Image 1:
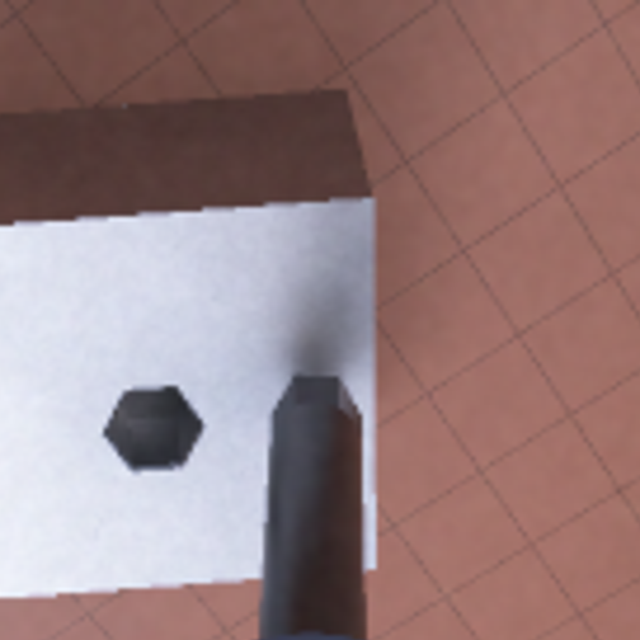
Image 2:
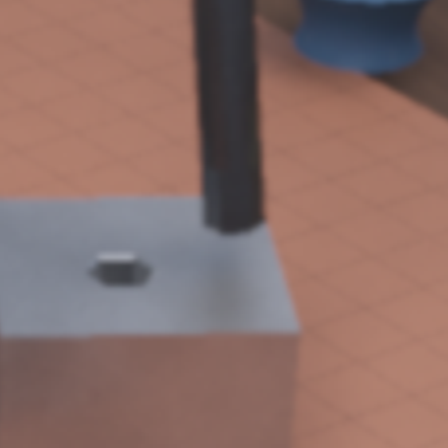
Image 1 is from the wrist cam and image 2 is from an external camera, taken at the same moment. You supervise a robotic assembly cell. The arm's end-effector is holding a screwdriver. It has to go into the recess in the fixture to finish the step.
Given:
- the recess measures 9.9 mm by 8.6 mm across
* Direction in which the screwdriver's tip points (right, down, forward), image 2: [0.06, 0.92, 0.38]
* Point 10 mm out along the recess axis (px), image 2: (124, 207)
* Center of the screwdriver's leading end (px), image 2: (234, 227)
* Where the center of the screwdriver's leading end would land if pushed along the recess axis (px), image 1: (312, 388)
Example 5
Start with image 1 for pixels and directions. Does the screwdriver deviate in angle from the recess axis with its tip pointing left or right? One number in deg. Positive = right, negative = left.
4
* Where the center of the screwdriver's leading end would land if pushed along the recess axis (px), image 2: (232, 258)
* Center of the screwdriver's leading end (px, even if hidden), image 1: (316, 412)
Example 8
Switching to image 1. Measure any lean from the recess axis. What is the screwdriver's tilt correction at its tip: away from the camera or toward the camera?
The tip needs 9° toward the camera.
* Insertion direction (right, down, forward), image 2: [-0.05, 0.86, 0.51]
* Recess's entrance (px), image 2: (120, 270)
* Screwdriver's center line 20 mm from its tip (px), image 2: (227, 92)
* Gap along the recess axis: 5 mm
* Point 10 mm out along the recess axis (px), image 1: (157, 478)
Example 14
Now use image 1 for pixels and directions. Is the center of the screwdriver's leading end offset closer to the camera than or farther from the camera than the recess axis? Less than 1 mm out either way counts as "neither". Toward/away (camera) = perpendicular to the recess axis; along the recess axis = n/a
Closer
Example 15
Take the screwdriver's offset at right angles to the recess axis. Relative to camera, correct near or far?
Far
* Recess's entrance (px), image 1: (154, 429)
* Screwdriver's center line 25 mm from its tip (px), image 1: (314, 505)
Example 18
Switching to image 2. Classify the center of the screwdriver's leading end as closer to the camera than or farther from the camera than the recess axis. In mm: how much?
6 mm farther
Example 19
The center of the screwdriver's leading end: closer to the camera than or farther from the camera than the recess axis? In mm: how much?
6 mm farther
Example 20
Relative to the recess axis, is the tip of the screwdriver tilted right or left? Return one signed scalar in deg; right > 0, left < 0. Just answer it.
6
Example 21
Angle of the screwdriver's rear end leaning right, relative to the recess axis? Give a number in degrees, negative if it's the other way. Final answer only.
-6
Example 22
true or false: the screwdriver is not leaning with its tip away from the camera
true
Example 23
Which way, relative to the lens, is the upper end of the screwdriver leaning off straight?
Away from the lens
